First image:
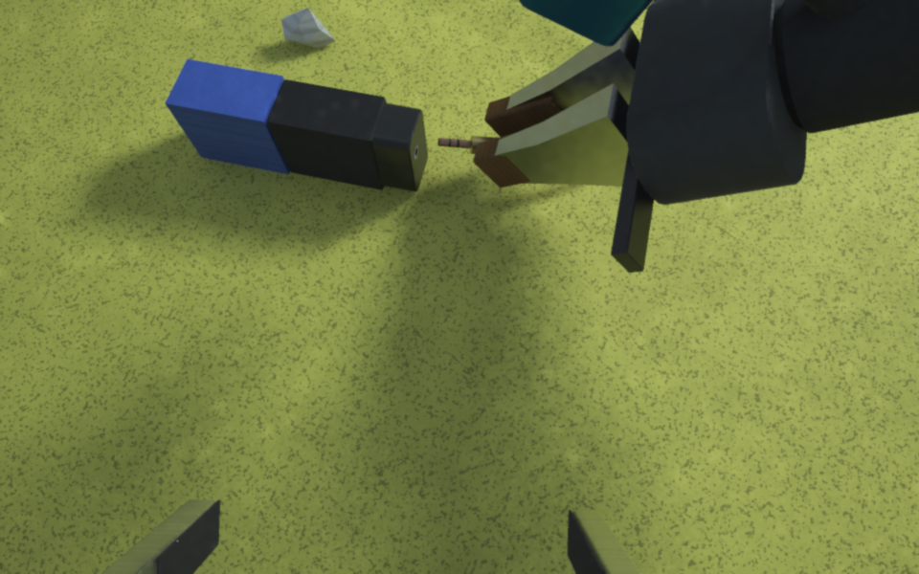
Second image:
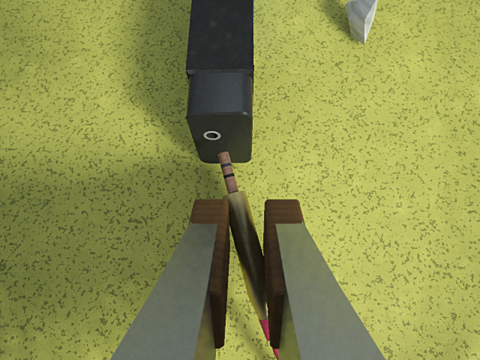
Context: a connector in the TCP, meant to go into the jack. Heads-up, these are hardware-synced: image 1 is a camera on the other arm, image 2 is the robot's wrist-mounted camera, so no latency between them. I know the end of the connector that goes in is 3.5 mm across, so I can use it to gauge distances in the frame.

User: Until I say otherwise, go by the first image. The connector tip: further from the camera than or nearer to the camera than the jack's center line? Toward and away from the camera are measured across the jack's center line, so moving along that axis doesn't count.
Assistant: Nearer
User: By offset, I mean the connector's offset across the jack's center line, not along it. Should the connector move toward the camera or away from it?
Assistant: away
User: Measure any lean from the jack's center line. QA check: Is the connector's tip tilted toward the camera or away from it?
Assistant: The tip is tilted 19° toward the camera.
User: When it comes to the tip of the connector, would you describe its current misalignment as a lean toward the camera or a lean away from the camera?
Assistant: Toward
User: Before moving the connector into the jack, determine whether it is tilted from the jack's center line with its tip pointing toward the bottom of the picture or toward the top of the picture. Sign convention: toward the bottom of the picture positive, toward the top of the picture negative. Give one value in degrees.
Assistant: 6
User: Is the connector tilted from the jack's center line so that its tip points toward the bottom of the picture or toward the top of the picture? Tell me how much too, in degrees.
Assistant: 6° down
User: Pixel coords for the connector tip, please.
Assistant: [438, 141]
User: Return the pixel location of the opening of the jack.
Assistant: [416, 152]
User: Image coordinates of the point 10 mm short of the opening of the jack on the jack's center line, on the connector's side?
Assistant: [439, 156]
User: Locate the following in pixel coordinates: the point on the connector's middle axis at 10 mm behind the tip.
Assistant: [461, 143]
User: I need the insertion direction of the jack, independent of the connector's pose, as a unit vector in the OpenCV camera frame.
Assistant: [-0.97, -0.20, 0.12]
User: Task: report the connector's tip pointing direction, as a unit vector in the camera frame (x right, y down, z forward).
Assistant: [-0.98, -0.04, -0.18]
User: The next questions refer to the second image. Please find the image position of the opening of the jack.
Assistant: [212, 135]
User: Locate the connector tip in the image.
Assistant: [222, 152]
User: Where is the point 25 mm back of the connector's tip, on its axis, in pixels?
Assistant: [243, 228]
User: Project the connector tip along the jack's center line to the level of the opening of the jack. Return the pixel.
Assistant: [223, 129]
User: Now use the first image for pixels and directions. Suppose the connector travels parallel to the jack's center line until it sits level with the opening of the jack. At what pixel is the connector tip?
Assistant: [418, 138]
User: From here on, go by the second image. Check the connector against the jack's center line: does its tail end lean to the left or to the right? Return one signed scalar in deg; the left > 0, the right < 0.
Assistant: -16
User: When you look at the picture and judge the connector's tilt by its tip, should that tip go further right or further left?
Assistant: The tip should go further right.
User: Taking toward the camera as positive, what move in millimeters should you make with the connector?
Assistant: -4.5 mm
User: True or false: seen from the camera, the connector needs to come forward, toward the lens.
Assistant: False
